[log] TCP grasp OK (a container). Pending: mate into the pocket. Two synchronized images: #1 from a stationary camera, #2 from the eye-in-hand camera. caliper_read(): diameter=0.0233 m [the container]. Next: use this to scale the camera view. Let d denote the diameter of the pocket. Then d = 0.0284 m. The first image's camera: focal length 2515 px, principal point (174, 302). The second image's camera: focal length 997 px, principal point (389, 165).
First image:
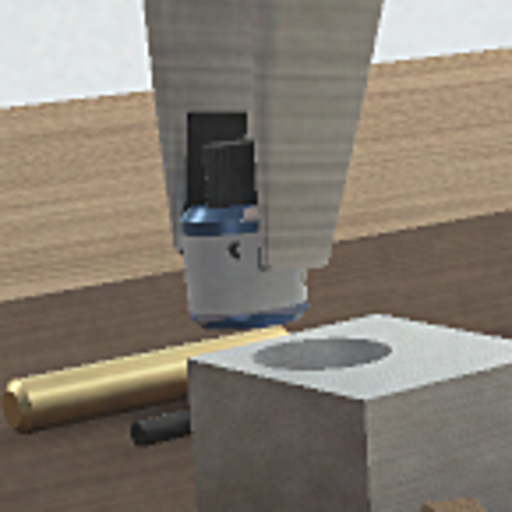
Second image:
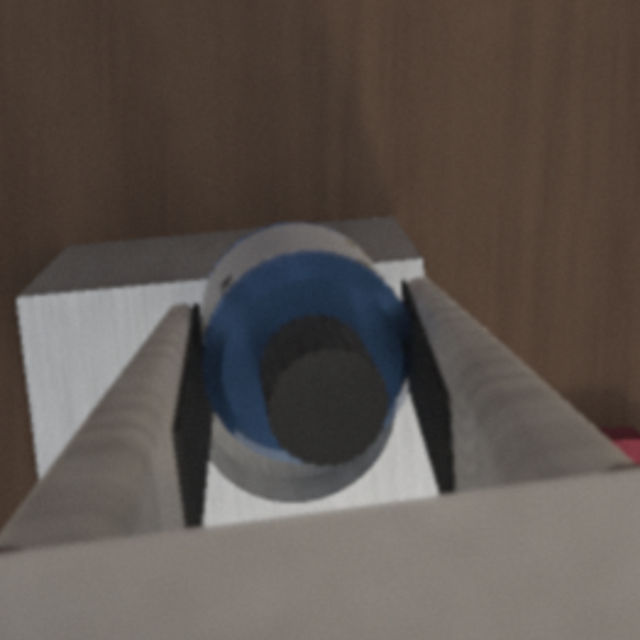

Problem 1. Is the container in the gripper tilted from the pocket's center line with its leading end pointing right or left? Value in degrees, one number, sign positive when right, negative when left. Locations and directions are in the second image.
-4.7

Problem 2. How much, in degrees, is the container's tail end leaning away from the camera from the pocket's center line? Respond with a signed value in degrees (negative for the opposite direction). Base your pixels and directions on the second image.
0.5

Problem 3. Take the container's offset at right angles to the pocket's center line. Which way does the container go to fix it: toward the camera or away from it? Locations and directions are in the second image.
Away from the camera, 17.1 mm.
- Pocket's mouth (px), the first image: (321, 353)
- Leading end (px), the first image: (250, 322)
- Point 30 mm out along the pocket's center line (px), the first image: (313, 206)
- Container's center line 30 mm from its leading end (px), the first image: (234, 170)
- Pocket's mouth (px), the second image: (296, 407)
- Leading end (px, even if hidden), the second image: (292, 307)
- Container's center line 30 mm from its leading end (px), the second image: (321, 388)
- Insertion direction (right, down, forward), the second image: [-0.11, -0.12, 0.99]
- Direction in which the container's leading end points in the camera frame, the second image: [-0.19, -0.13, 0.97]
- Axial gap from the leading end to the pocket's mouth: 9.5 mm
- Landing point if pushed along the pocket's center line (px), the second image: (291, 289)
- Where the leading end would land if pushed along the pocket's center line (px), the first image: (253, 369)
